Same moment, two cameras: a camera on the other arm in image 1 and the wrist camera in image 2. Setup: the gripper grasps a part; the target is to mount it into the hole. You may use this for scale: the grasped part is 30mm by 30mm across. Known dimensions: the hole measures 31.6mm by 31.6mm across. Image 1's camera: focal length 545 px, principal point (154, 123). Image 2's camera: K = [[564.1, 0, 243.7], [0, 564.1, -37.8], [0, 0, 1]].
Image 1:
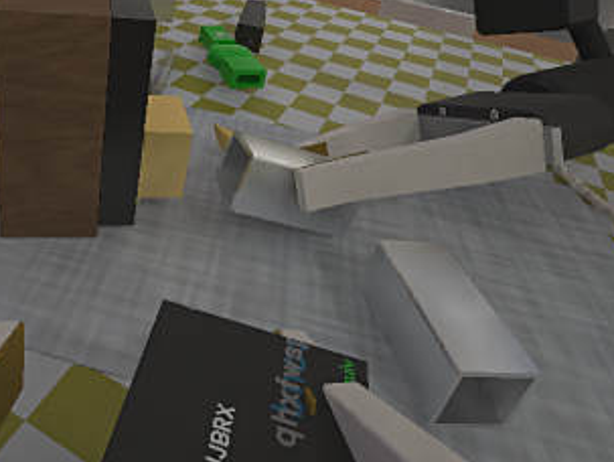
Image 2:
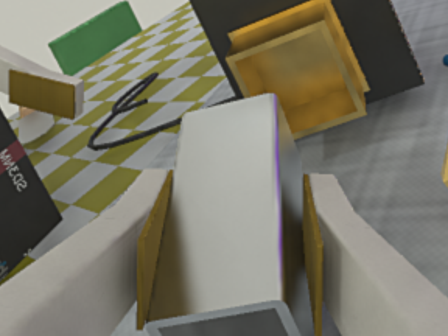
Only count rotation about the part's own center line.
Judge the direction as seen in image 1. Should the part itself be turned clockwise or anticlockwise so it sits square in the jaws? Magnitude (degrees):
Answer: Anticlockwise, 18 deg
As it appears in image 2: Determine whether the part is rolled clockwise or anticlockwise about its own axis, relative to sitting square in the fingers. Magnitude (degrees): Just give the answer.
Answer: Anticlockwise, 18 deg
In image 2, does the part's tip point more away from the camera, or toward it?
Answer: Away
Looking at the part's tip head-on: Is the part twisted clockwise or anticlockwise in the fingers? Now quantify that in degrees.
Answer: Clockwise, 18 deg
